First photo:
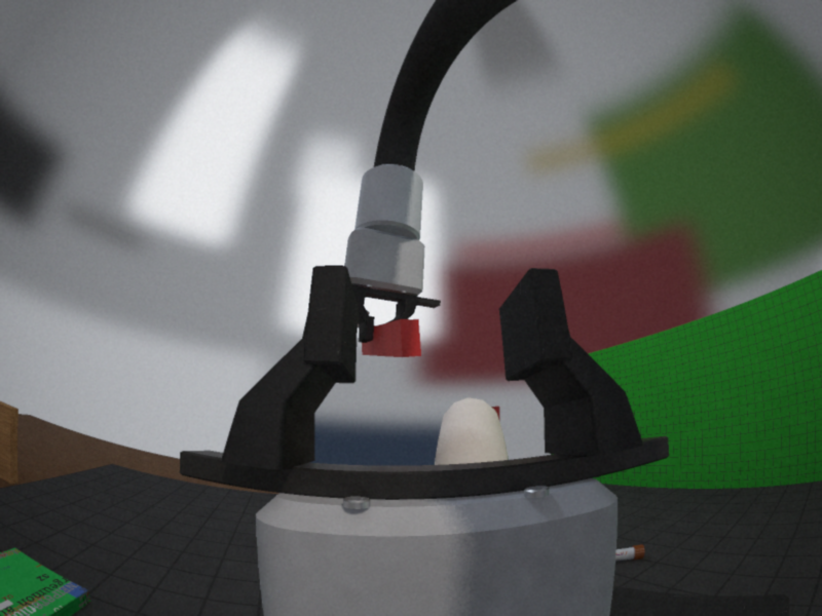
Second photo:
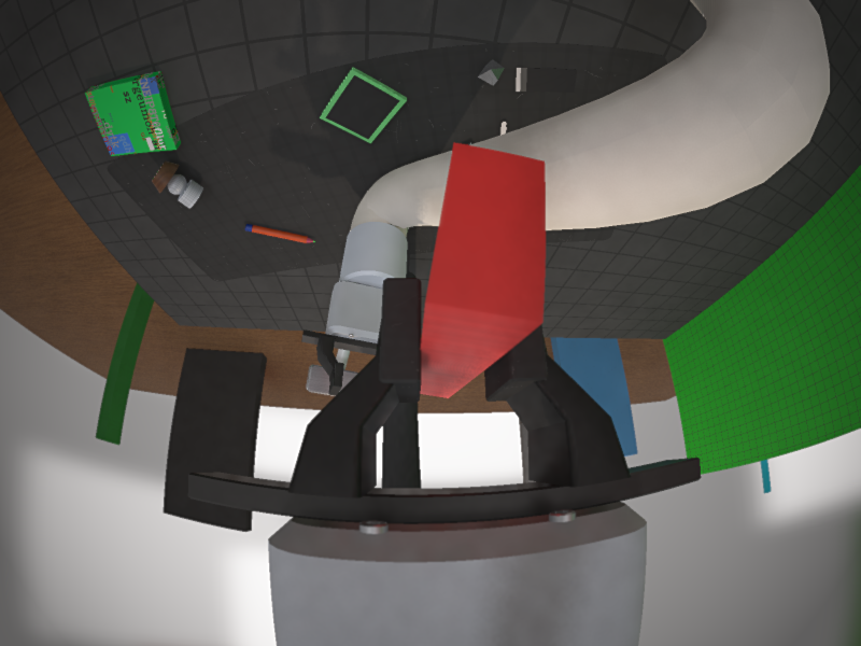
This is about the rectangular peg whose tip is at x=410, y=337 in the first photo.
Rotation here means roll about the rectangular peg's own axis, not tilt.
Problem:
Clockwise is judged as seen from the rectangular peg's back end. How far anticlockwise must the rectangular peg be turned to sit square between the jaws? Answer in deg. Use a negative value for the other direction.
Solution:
10

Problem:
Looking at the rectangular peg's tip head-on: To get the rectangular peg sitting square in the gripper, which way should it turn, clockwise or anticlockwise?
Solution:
clockwise

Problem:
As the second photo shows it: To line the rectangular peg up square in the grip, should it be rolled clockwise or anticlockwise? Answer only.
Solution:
anticlockwise
